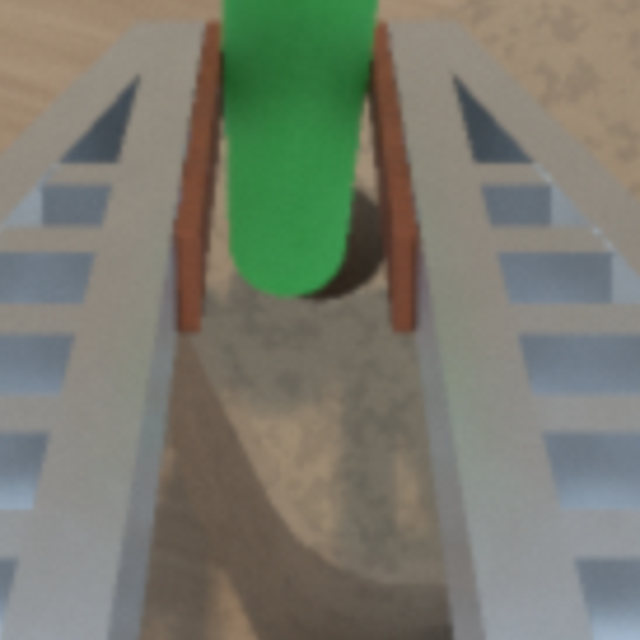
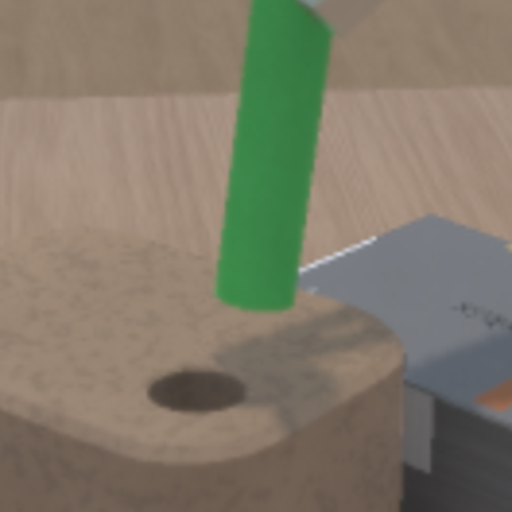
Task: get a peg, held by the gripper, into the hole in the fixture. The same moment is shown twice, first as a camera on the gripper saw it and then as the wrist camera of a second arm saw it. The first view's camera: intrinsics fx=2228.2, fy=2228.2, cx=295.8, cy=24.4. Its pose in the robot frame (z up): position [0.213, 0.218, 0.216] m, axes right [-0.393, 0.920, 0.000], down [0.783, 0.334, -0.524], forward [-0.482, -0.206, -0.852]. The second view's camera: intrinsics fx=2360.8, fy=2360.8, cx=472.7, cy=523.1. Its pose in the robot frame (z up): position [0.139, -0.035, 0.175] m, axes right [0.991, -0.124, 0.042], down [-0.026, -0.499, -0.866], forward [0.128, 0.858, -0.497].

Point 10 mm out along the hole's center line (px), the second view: (196, 302)
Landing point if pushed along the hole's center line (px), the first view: (287, 300)

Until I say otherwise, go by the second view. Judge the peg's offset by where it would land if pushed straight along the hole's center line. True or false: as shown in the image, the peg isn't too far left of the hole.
True

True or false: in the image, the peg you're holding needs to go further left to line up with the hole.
True
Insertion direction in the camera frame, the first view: [0.00, 0.52, 0.85]

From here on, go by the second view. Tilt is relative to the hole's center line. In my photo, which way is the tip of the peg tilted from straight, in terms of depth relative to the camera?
Toward the camera

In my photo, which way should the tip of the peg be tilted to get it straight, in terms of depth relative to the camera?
Away from the camera
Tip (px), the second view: (254, 297)
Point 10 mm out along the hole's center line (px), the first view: (321, 174)
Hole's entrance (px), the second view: (197, 388)
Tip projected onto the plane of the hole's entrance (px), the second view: (254, 387)

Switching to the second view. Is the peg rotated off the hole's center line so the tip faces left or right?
Left
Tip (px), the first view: (286, 239)
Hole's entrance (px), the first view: (319, 235)
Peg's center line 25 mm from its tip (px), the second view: (286, 62)
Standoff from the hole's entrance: 0.0105 m

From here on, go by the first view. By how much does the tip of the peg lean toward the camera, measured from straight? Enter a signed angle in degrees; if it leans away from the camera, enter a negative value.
-9°

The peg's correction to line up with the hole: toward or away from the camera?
Away

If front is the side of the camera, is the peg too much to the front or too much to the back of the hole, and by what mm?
Too much to the front, 5.5 mm.
